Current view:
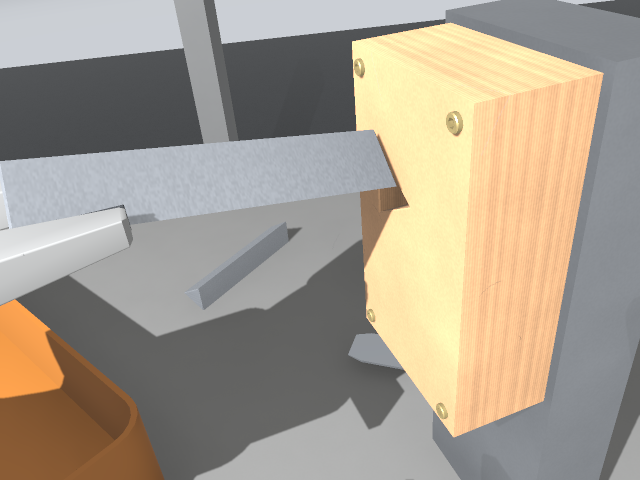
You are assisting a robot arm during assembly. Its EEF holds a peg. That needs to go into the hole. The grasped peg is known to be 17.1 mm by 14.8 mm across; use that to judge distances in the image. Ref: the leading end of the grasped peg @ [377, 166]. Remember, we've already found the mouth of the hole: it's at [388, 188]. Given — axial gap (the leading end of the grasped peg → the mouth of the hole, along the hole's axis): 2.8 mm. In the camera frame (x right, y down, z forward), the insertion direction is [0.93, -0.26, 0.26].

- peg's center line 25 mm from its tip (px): [293, 177]
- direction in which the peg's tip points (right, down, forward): [0.87, -0.16, 0.47]
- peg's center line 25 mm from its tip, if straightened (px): [289, 189]
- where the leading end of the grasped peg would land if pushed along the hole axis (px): [387, 164]

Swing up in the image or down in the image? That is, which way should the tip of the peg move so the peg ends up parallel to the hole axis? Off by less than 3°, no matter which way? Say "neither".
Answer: up

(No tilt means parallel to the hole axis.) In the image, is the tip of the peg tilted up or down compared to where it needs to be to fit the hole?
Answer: down

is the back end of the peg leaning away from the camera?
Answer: no

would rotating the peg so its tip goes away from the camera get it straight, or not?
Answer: no

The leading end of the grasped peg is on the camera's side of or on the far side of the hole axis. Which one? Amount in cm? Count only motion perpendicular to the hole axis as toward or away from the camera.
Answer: 0.34 cm to the camera's side

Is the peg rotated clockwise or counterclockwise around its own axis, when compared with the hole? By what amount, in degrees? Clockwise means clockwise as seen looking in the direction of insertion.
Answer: 9° clockwise

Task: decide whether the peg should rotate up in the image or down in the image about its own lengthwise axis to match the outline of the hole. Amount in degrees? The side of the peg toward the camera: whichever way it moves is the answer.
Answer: 9° up

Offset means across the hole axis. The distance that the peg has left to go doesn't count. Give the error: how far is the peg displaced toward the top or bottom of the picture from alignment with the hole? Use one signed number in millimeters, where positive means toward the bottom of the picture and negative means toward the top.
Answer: -6.3 mm

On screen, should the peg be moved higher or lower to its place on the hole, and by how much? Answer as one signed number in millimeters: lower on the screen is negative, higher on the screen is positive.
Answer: -6.3 mm
